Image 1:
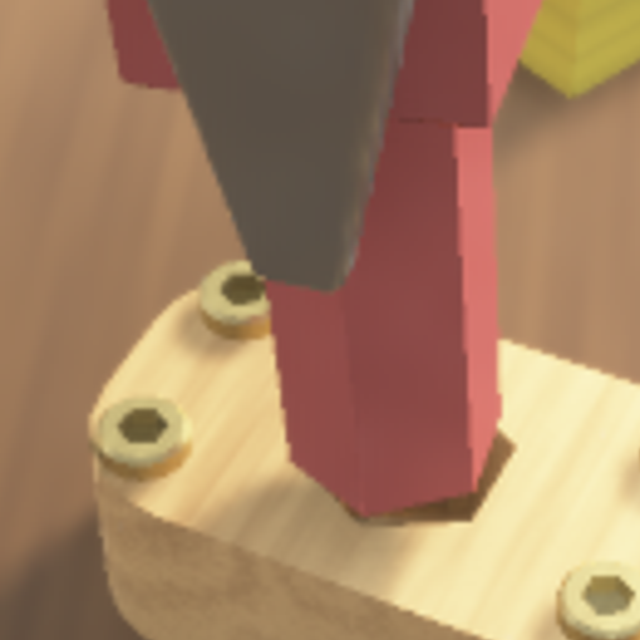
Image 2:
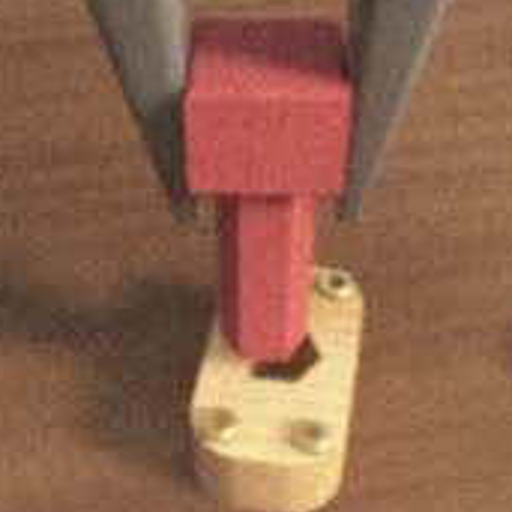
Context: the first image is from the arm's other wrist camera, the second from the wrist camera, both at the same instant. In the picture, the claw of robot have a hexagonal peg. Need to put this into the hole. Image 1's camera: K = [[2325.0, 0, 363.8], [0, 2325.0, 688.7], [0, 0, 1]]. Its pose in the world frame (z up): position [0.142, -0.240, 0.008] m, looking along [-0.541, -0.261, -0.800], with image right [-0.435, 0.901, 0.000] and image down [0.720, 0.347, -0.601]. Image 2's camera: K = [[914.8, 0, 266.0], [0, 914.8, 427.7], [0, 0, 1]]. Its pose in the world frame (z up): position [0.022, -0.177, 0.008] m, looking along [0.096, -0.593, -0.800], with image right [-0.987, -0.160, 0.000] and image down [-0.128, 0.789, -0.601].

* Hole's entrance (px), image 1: (408, 453)
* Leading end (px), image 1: (395, 438)
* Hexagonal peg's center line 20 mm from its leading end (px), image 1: (376, 213)
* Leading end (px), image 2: (262, 334)
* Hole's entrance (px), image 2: (280, 352)
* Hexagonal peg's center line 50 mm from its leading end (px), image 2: (267, 62)
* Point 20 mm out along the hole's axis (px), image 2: (281, 271)
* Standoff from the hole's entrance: 5 mm
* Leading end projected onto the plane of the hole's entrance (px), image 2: (262, 352)
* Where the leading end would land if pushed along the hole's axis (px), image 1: (395, 484)
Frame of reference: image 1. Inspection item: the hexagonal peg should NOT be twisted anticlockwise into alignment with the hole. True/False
True
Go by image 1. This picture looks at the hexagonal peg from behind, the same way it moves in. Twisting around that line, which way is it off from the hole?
Counterclockwise.
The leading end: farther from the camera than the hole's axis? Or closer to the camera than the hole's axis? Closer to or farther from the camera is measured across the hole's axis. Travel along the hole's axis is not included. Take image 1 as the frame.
Closer
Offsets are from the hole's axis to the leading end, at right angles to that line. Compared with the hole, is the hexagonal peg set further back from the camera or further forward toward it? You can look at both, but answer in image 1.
Further forward
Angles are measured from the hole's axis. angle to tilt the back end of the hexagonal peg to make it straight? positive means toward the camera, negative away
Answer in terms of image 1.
+2°
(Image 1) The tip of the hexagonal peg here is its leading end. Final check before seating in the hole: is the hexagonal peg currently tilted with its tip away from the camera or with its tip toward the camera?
It is tilted with its tip 2° toward the camera.
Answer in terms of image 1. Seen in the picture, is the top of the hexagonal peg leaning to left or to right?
left
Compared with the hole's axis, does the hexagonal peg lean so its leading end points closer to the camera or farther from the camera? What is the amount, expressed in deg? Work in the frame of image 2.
Closer, 5°
